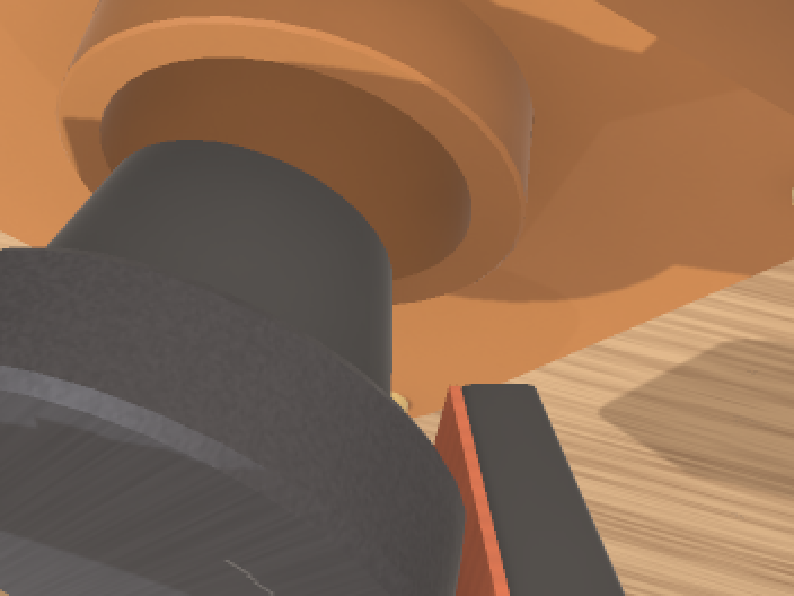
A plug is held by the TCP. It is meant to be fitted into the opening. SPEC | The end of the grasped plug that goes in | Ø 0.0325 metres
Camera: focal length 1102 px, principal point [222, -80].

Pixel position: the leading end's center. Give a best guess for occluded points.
[245, 242]
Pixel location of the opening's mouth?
[279, 182]
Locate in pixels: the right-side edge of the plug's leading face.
[388, 297]
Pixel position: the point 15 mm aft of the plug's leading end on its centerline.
[185, 396]
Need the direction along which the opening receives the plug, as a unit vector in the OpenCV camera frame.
[0.26, -0.68, 0.69]
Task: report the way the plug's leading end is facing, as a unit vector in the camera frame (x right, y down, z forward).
[0.33, -0.61, 0.72]
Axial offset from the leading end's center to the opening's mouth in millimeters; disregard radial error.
3 mm
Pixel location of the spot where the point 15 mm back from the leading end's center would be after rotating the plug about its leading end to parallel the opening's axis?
[200, 406]
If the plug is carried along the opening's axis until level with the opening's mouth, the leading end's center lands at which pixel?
[253, 211]
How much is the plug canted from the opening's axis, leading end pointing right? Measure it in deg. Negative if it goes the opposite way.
5
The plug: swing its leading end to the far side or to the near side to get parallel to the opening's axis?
near side
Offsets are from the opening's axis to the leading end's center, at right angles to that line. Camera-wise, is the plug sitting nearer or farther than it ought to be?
farther
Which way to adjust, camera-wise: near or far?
Near.
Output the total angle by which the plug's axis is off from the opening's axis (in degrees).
6
